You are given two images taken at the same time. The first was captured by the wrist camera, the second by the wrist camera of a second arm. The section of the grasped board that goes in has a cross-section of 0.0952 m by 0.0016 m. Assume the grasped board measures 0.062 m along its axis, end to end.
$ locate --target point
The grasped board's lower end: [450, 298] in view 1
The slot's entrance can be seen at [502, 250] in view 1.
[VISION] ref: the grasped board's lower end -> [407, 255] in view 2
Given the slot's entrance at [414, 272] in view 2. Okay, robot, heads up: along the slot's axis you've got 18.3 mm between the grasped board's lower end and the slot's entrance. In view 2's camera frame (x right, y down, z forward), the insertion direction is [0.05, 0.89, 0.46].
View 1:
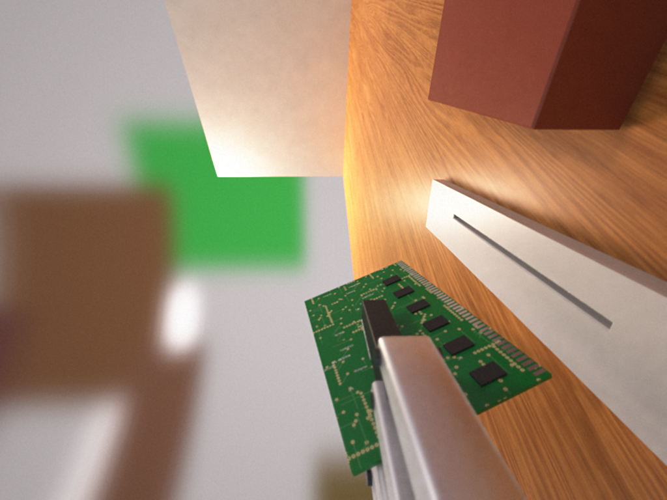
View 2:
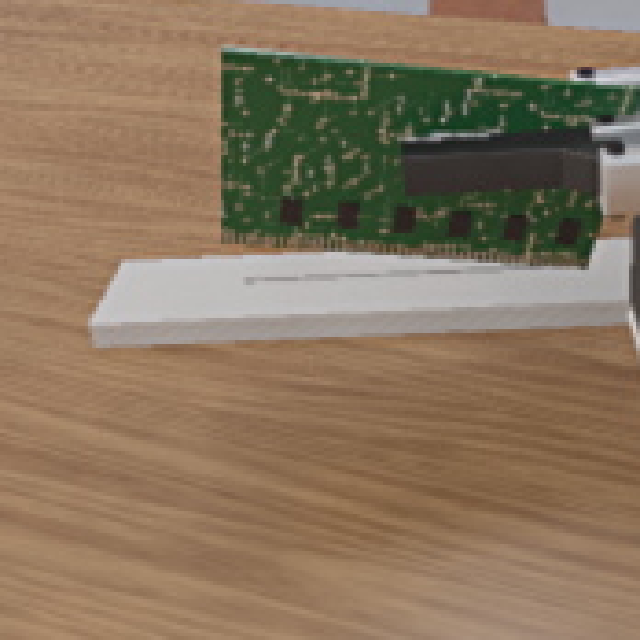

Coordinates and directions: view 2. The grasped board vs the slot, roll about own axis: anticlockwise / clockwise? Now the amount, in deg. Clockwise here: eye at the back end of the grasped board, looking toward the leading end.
Anticlockwise, 4°

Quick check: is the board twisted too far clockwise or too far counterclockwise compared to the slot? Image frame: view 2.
counterclockwise

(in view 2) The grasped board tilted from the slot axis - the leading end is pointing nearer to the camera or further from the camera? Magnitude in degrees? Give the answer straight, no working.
Further, 19°

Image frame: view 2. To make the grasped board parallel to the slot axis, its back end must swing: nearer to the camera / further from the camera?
Further

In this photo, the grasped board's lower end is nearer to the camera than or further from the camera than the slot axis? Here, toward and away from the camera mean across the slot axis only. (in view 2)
Nearer

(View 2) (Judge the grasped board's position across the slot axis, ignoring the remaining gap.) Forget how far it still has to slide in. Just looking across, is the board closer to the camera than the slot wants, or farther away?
closer

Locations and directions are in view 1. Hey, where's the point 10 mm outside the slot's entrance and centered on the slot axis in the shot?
[478, 250]

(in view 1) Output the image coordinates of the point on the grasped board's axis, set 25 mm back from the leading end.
[399, 321]

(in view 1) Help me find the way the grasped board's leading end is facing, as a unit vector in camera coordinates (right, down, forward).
[0.92, -0.37, 0.10]

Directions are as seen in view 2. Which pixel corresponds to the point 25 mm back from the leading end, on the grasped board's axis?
[419, 186]

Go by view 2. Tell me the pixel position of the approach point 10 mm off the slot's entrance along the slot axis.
[411, 241]

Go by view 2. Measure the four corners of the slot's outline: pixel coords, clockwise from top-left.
[253, 277], [576, 262], [577, 266], [252, 281]

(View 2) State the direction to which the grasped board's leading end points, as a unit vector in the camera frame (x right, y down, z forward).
[-0.17, 0.69, 0.70]

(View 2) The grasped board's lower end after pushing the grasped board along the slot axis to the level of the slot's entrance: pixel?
[413, 314]

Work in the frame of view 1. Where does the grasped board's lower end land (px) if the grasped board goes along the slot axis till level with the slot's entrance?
[491, 297]
